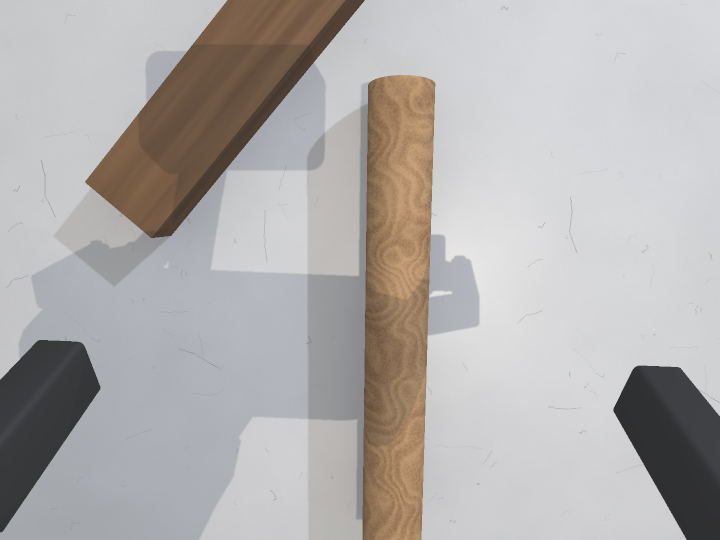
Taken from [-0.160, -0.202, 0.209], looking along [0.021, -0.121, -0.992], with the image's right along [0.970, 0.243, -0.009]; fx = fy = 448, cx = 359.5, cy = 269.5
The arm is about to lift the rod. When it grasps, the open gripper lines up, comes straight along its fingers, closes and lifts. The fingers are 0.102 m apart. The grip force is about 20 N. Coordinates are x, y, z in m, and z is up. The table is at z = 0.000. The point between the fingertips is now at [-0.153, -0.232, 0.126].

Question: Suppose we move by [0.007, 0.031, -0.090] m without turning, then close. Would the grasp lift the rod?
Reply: No.

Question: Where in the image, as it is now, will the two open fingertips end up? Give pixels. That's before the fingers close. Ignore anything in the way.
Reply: [267, 215] and [531, 226]

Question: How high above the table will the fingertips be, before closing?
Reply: 0.035 m

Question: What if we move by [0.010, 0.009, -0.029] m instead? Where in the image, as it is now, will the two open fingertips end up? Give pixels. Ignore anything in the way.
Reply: [207, 305] and [605, 322]

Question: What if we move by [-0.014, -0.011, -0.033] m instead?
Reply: [107, 350] and [487, 366]
